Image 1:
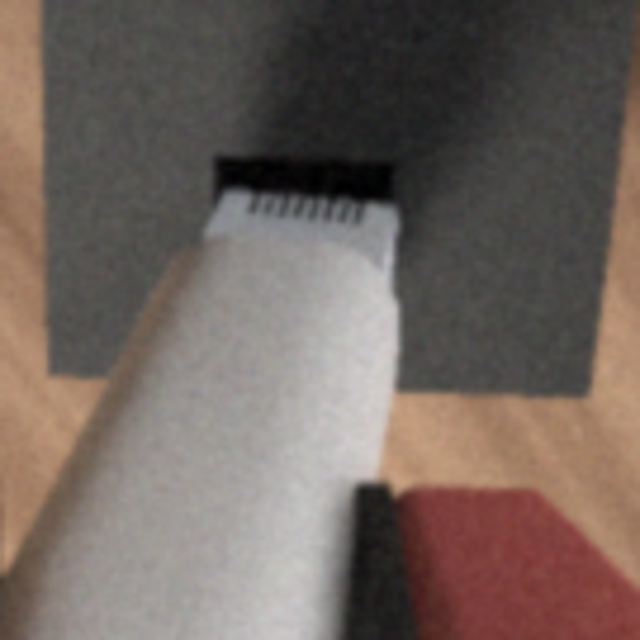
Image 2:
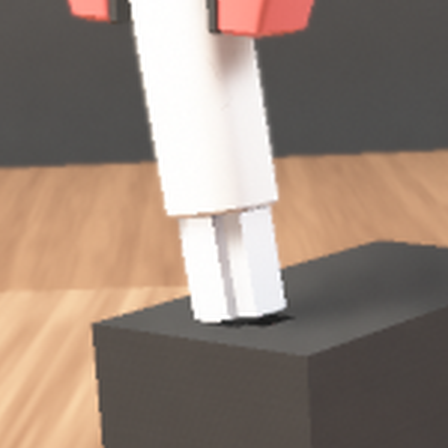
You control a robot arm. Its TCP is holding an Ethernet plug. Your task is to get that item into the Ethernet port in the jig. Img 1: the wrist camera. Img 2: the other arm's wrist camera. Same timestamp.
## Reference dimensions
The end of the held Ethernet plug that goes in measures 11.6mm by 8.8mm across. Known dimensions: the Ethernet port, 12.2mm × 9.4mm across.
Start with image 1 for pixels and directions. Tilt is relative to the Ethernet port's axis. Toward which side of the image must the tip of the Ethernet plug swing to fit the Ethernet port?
Left
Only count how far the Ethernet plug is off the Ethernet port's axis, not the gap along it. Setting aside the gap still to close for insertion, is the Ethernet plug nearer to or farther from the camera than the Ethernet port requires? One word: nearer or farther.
farther
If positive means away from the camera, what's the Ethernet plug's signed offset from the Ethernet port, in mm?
+2.2 mm
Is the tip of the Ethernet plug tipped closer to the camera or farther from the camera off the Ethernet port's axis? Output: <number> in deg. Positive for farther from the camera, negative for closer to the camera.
1
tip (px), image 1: [308, 242]
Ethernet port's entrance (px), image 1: [302, 208]
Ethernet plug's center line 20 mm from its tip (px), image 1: [263, 375]
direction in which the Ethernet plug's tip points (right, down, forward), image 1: [0.26, -0.39, 0.88]
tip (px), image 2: [240, 314]
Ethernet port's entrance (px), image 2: [247, 317]
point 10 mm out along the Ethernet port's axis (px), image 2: [243, 249]
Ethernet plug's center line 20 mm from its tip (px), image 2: [217, 174]
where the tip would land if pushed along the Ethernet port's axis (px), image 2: [240, 320]
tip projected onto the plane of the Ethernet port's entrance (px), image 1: [308, 237]
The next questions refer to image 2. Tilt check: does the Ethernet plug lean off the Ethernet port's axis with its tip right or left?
right
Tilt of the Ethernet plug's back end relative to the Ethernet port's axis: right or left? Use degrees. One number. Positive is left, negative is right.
6
